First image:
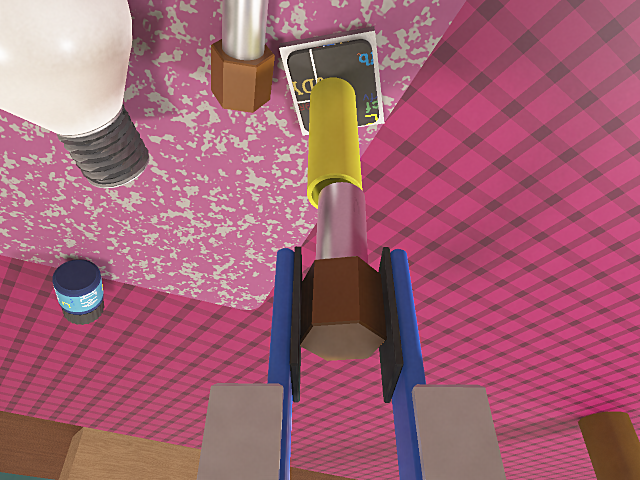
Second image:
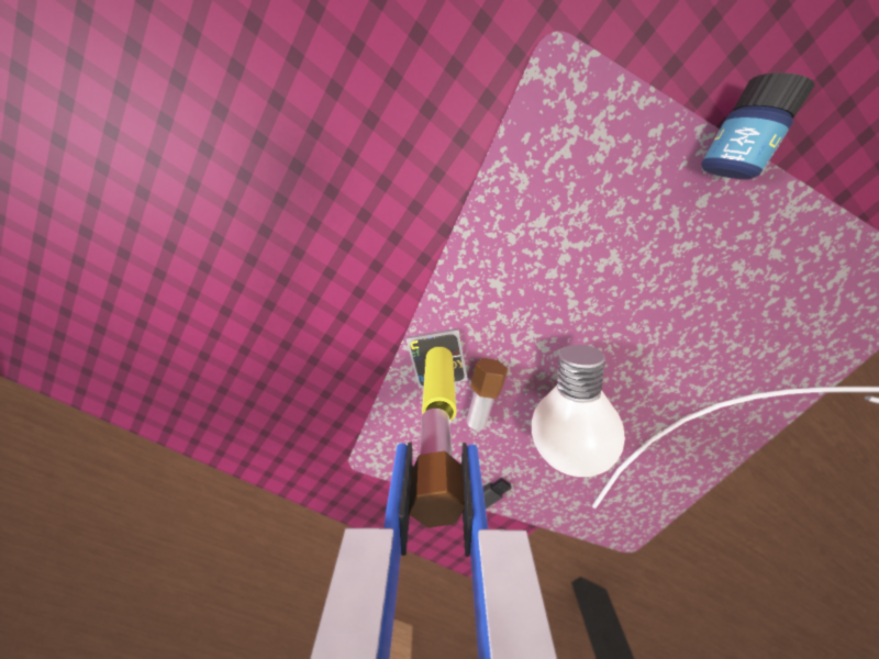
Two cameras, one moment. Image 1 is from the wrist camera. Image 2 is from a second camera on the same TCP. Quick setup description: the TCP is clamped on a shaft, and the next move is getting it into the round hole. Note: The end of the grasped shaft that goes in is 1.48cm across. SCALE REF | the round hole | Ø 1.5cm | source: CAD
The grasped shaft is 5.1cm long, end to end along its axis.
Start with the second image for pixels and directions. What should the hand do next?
Shift the shaft 2 mm right and 2 mm to the near side. Then slide it straight in.
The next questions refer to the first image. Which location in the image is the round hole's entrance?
(334, 194)
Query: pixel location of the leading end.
(341, 196)
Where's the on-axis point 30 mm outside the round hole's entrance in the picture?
(336, 270)
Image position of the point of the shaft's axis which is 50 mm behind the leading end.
(341, 339)
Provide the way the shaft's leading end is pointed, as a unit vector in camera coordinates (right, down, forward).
[0.03, -0.77, 0.64]
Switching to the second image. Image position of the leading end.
(435, 418)
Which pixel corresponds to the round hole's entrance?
(439, 411)
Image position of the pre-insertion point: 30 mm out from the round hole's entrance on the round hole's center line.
(439, 457)
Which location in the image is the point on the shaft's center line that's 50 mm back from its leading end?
(436, 508)
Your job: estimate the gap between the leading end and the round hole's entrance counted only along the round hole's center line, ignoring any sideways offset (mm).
3 mm
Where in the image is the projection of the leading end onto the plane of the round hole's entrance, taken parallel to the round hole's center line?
(435, 414)
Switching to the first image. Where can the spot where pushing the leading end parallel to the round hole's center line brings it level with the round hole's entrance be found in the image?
(341, 190)
